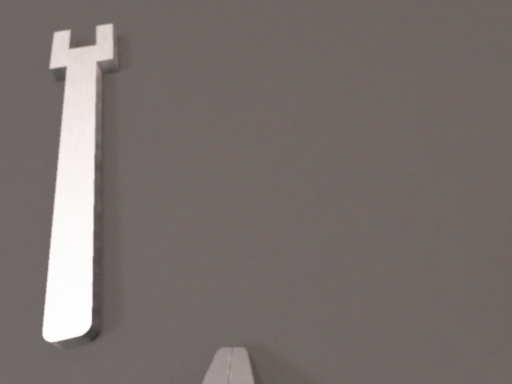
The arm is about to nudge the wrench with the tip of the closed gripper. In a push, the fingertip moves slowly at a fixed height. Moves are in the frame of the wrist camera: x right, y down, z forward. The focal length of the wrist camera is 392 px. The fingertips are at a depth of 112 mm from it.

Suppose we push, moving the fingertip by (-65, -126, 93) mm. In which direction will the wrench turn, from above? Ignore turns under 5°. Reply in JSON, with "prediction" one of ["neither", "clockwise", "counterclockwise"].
{"prediction": "neither"}

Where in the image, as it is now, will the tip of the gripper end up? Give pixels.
(117, 38)

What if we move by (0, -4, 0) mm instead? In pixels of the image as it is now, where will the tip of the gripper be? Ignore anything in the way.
(232, 338)
